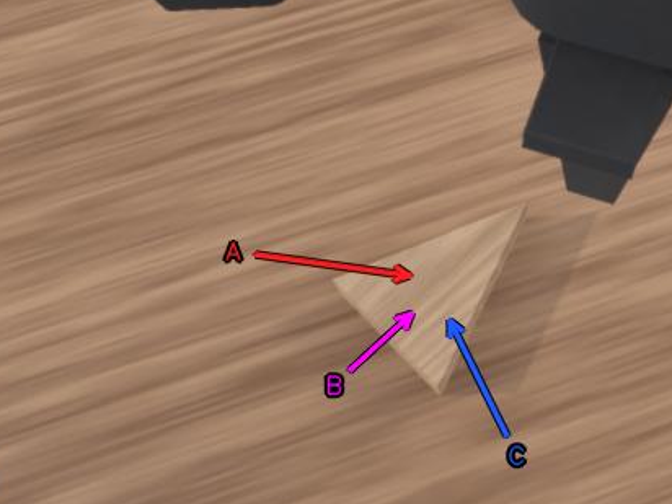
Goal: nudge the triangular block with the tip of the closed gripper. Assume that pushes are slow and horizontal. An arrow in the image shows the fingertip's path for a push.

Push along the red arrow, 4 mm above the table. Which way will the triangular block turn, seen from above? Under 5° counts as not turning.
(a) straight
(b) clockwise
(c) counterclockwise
c
